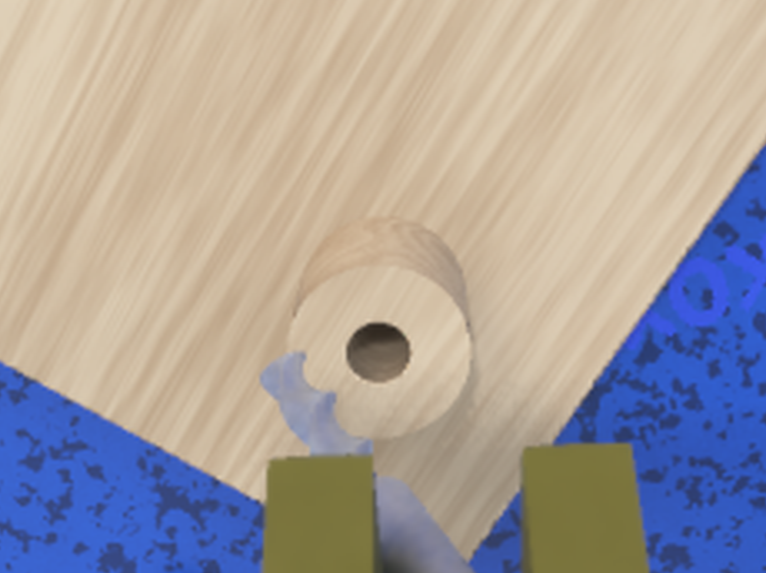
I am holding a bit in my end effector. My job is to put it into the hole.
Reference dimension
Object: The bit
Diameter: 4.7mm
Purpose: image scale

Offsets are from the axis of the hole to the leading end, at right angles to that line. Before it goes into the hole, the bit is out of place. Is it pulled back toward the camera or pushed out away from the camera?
Pulled back

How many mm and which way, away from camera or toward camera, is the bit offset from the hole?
6.4 mm toward the camera.

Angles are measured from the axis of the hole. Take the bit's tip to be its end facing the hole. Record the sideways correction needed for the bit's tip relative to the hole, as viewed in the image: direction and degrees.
Right, 15°

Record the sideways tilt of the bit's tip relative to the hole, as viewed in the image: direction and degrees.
Left, 15°

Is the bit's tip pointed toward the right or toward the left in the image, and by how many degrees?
Toward the left, 15°

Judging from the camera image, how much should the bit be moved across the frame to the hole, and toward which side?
8.8 mm toward the right

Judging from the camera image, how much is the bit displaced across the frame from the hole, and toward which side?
8.8 mm toward the left

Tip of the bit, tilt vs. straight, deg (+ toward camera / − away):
-5°
